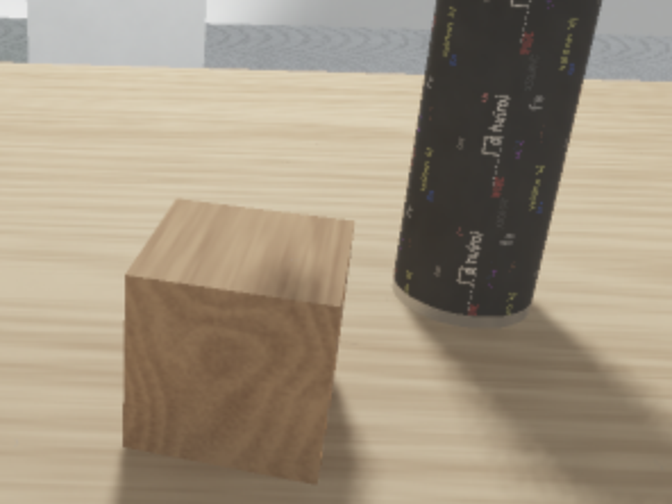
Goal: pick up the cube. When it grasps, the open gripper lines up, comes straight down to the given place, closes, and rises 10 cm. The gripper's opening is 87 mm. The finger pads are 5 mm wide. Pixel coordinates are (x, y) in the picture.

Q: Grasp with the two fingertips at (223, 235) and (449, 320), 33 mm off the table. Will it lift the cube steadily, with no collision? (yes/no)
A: no
